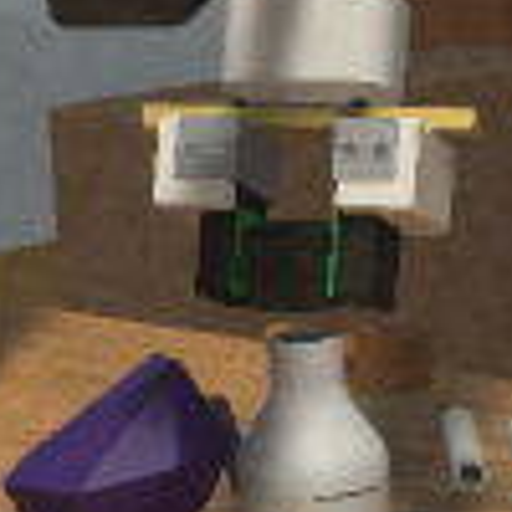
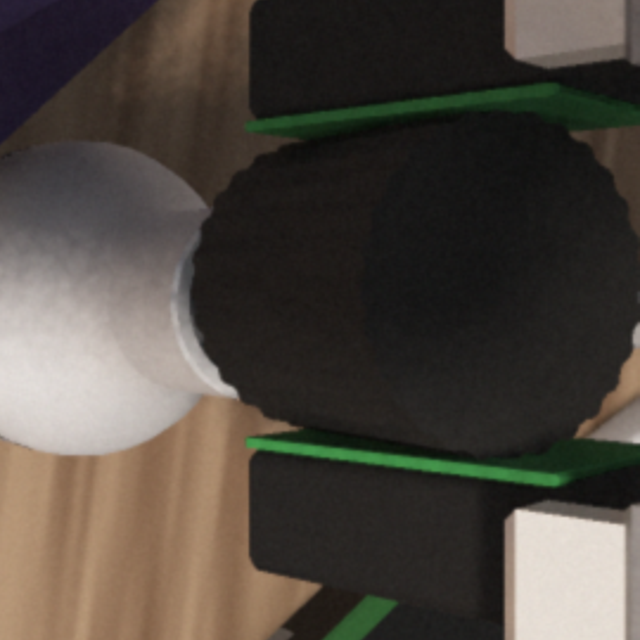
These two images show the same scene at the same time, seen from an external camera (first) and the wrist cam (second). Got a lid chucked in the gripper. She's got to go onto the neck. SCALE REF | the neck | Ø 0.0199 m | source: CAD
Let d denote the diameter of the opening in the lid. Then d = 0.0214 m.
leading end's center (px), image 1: (296, 303)
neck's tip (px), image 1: (305, 336)
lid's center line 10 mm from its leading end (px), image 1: (294, 265)
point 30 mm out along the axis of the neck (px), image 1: (300, 224)
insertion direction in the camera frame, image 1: [0.03, 0.97, 0.26]
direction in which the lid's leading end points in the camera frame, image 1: [0.02, 0.97, 0.25]
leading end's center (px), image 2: (315, 284)
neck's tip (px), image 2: (260, 302)
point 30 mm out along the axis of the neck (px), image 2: (529, 309)
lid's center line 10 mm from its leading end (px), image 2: (401, 284)
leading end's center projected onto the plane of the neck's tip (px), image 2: (250, 284)
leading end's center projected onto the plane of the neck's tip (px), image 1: (297, 337)
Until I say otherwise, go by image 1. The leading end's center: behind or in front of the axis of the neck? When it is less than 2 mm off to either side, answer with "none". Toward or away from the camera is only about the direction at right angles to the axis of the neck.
none
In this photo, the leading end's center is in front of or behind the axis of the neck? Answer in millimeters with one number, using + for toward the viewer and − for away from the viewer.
0
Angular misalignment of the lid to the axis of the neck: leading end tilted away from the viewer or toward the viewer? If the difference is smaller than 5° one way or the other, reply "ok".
ok
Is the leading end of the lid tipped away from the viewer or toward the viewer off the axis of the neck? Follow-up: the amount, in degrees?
0°
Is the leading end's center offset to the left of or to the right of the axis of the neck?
left
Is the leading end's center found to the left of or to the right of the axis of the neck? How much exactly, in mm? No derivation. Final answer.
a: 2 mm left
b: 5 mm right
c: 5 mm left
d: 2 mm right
a
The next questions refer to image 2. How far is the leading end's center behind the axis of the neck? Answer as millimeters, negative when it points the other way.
-1
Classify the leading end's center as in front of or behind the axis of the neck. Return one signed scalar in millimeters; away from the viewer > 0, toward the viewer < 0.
-1
